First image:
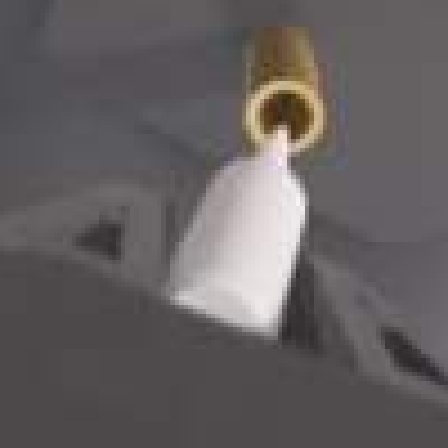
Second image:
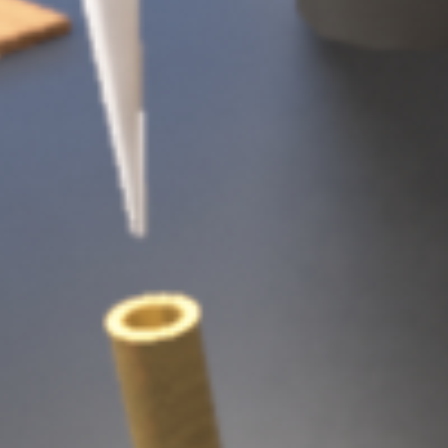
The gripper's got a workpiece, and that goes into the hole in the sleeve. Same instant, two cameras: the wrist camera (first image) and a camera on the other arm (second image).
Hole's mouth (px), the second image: (152, 317)
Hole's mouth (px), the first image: (285, 117)
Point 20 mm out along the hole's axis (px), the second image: (120, 150)
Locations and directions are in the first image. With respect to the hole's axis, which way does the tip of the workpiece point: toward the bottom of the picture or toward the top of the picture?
Down
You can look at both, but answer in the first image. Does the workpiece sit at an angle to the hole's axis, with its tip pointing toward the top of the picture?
No
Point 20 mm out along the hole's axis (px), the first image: (289, 156)
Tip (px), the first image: (280, 132)
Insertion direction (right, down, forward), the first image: [0.07, -0.32, 0.95]
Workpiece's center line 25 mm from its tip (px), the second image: (113, 11)
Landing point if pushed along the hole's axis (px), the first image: (278, 111)
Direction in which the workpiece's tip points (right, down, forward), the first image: [0.17, -0.28, 0.95]
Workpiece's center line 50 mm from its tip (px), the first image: (242, 241)
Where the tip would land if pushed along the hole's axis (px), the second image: (157, 320)
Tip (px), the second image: (139, 232)
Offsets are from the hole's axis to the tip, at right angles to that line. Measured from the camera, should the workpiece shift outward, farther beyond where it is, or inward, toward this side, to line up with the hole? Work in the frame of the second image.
Outward
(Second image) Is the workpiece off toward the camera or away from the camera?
toward the camera
